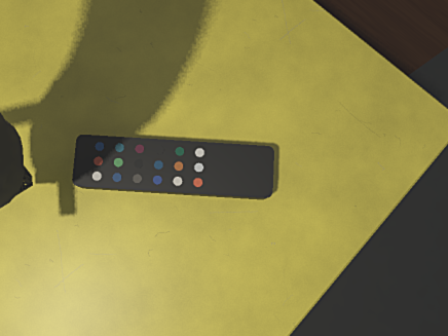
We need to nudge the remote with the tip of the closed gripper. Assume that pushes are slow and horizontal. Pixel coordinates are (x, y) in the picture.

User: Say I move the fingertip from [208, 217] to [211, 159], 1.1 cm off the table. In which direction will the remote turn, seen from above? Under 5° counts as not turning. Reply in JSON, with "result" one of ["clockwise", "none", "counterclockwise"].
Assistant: {"result": "counterclockwise"}

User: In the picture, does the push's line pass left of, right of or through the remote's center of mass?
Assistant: Right of it

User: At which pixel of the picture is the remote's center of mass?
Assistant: [174, 167]

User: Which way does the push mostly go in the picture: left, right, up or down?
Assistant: up
